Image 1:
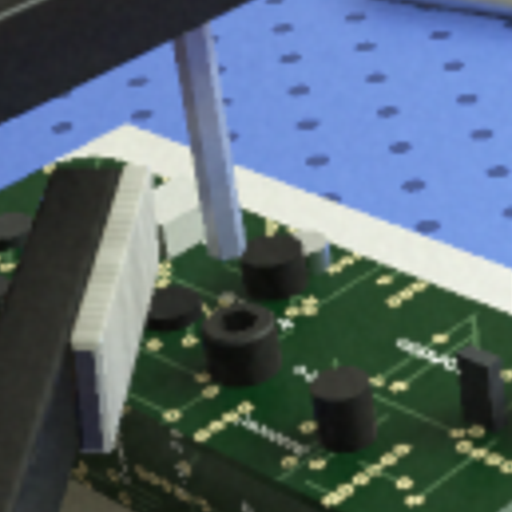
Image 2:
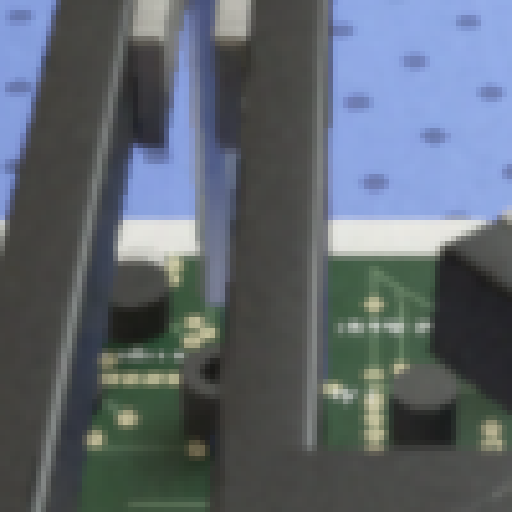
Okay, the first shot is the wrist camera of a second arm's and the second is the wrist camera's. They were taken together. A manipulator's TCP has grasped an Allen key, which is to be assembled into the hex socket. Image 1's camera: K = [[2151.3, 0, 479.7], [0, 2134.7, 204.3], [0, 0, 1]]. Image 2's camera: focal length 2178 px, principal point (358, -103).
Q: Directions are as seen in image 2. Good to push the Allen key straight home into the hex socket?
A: Yes. It's lined up and straight, so slide it straight in.
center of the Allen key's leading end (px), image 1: (227, 252)
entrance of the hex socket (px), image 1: (237, 321)
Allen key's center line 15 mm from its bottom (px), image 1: (207, 129)
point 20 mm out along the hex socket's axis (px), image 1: (210, 162)
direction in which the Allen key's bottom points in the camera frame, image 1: [0.08, 0.87, 0.49]
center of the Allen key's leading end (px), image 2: (220, 295)
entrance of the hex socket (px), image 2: (222, 369)
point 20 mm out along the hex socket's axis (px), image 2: (216, 197)
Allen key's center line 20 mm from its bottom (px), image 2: (214, 115)
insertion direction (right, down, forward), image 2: [0.00, 0.87, 0.49]
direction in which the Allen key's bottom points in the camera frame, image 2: [0.00, 0.87, 0.48]
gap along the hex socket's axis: 9 mm
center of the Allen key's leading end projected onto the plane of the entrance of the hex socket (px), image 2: (223, 368)
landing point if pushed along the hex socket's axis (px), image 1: (239, 320)
